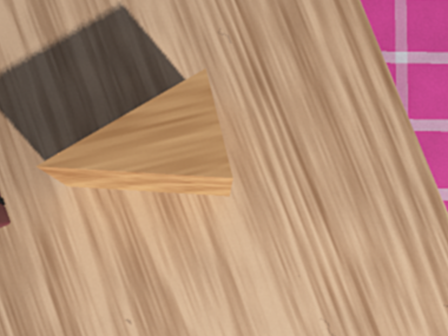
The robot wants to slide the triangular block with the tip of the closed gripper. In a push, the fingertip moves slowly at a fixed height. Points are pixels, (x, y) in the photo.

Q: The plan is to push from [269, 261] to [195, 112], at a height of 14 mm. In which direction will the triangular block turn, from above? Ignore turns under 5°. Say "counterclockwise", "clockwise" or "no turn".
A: counterclockwise
